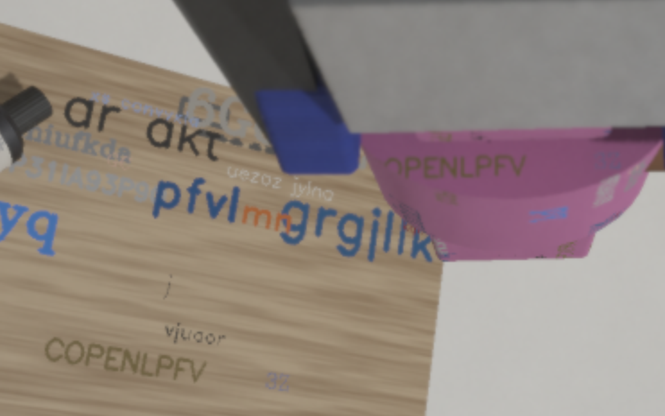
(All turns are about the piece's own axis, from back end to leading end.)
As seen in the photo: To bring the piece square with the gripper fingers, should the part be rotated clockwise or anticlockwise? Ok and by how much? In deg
Clockwise, 2°
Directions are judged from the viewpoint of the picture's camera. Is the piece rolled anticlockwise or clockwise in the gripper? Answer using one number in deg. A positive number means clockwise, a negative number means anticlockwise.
-2
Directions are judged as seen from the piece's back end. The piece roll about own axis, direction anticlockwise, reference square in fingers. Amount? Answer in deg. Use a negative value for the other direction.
2
